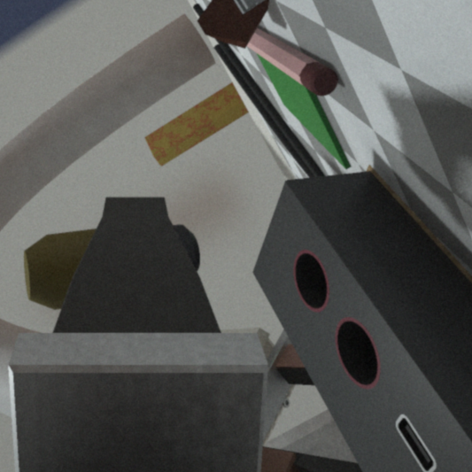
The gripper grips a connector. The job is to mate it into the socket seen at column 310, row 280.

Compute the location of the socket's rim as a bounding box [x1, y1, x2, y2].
[295, 253, 327, 308]

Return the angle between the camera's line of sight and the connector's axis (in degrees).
69.0°

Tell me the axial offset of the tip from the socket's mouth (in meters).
0.0423 m

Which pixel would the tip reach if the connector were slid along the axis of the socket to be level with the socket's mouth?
[308, 235]

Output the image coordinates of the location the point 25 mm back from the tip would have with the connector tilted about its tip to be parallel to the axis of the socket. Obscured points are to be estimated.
[116, 262]

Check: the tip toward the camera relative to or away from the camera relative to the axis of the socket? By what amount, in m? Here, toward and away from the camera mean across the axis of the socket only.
Toward, 0.0046 m

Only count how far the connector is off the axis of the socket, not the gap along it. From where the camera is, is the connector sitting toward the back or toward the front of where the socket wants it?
front

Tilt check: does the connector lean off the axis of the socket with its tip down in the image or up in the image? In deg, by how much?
0.0°
